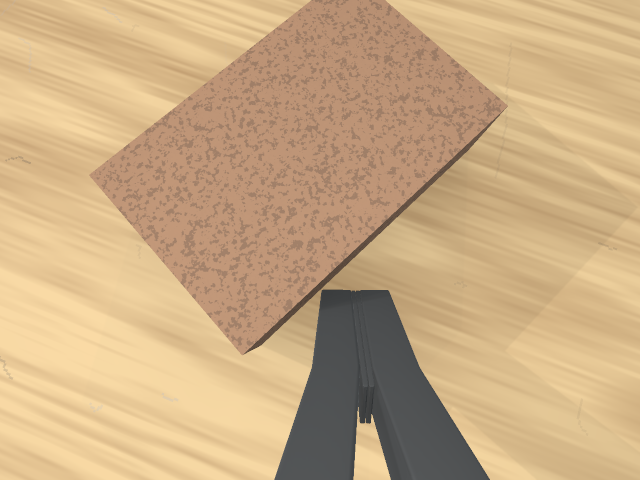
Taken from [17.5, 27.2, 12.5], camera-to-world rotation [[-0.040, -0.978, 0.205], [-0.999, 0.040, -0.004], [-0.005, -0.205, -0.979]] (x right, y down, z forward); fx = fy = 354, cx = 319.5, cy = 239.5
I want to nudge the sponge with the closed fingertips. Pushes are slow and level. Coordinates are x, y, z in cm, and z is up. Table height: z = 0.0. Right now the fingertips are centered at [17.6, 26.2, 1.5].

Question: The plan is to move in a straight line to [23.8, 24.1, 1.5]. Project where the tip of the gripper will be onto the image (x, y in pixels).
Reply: [403, 121]

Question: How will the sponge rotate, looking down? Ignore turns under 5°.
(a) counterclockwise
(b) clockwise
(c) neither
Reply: a
